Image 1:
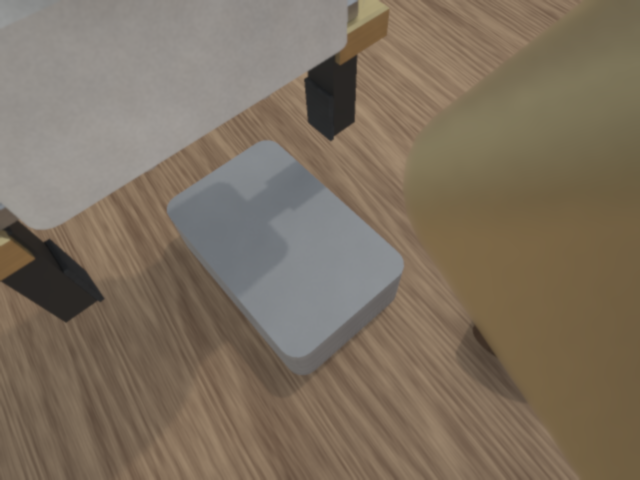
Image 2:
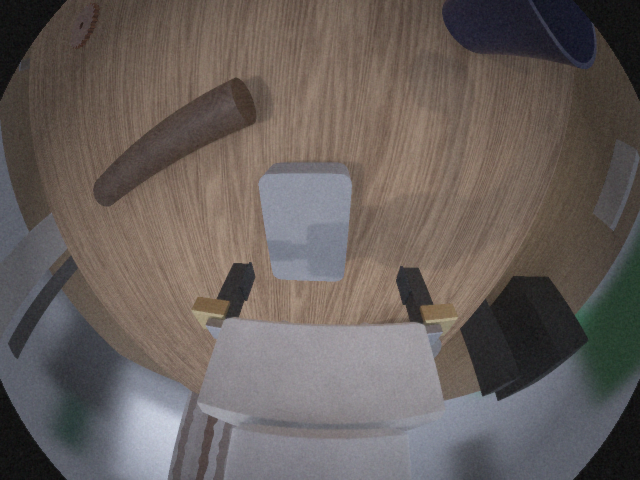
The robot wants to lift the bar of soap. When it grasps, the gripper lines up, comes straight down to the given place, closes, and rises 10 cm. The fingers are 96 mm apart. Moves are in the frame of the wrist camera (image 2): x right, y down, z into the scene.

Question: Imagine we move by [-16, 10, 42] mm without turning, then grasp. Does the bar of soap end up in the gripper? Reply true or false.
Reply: false
